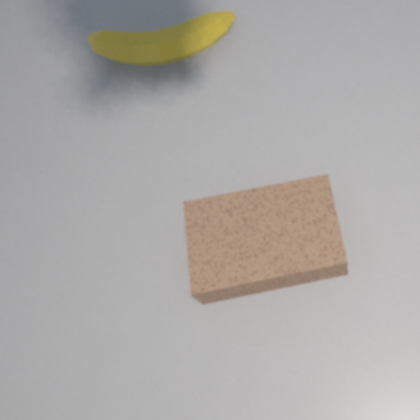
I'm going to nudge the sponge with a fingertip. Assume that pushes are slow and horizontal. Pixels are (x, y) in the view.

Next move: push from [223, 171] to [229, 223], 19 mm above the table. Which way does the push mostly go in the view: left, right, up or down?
down

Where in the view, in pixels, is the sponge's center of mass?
[266, 238]

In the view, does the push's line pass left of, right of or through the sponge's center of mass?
Left of it

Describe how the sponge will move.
It slides, and turns counterclockwise by about 20° (seen from above).
